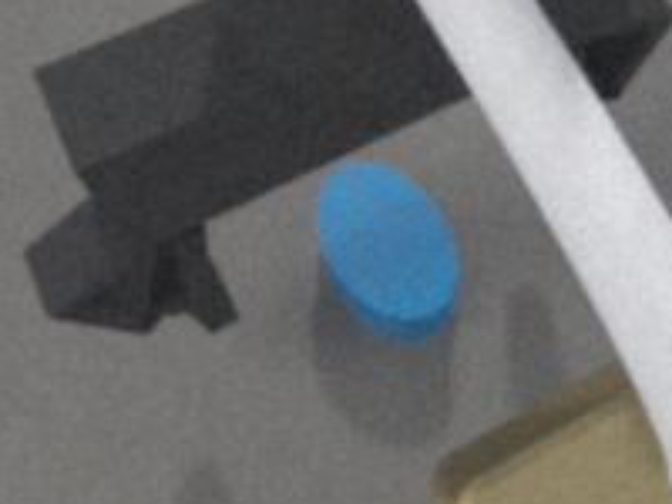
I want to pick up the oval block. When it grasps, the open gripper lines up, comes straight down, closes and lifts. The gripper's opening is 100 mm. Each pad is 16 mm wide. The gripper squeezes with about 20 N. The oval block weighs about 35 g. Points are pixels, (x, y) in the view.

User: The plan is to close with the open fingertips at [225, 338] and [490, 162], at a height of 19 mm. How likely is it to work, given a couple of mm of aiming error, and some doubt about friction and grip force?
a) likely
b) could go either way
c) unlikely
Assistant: a
